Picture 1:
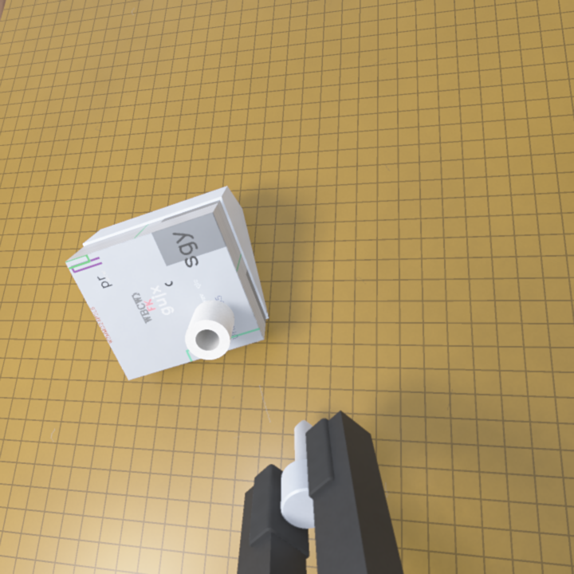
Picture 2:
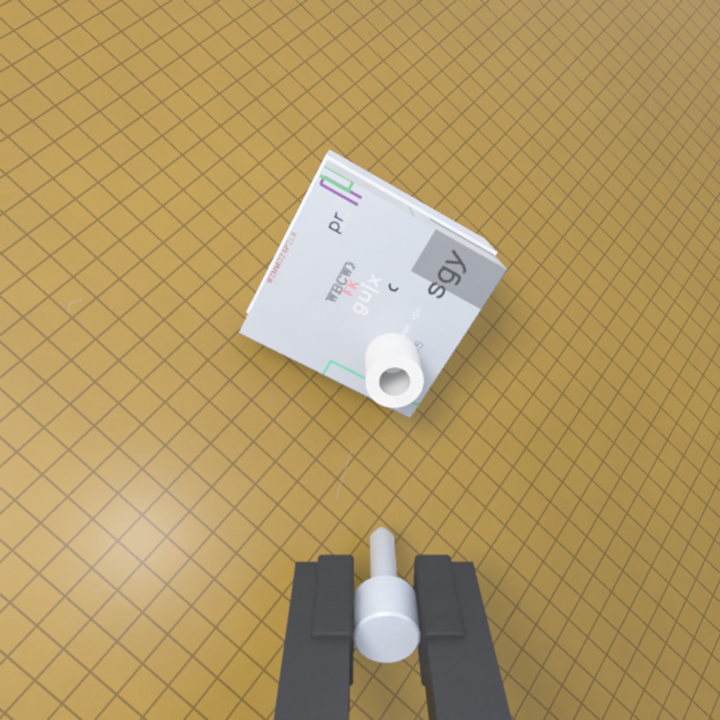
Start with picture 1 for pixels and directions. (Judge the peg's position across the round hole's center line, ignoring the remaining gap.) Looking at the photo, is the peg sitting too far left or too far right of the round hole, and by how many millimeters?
Too far right, 34.2 mm
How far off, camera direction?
28.6 mm too far from the camera.
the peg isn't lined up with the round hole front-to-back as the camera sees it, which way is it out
back, away from the camera
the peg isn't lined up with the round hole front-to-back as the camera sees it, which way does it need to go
forward, toward the camera
